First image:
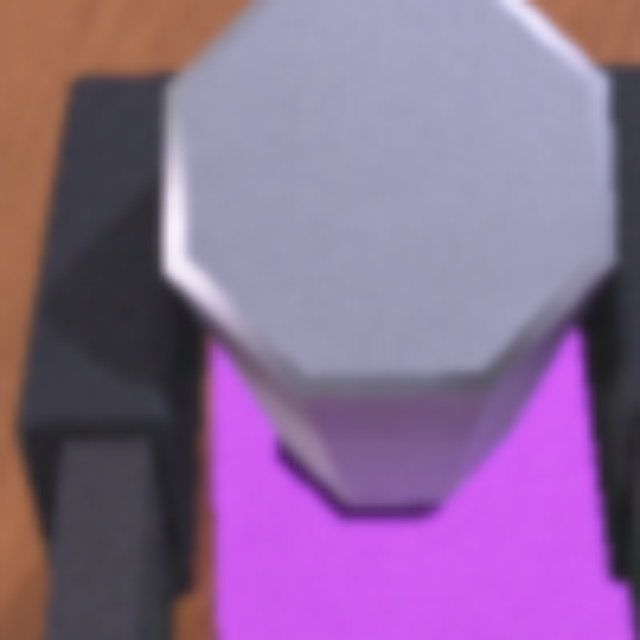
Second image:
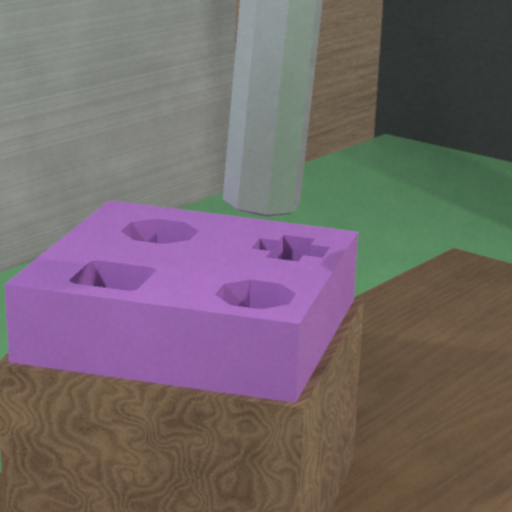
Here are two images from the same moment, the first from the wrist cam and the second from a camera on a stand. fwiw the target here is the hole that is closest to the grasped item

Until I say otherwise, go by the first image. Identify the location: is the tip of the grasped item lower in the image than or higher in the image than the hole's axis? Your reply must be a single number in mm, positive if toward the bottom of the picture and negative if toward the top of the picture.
1
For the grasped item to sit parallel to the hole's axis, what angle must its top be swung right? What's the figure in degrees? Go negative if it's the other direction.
4
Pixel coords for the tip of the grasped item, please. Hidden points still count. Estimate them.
(394, 390)
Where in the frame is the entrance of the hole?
(382, 413)
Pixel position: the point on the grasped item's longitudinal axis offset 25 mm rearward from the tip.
(393, 364)
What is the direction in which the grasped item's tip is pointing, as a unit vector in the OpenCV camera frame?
[-0.10, 0.25, 0.96]
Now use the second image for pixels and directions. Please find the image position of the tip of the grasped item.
(261, 204)
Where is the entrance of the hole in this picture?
(255, 294)
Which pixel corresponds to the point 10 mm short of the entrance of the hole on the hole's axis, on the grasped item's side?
(256, 270)
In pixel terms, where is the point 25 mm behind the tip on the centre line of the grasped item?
(267, 142)
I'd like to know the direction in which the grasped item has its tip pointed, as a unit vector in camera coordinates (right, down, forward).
[-0.14, 0.88, 0.46]
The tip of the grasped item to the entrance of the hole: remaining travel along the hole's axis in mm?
37 mm
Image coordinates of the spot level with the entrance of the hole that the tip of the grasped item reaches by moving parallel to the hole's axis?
(258, 293)
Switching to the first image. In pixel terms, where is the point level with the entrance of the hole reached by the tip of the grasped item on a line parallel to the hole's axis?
(377, 420)
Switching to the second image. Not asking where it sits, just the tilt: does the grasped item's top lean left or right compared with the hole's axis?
Right
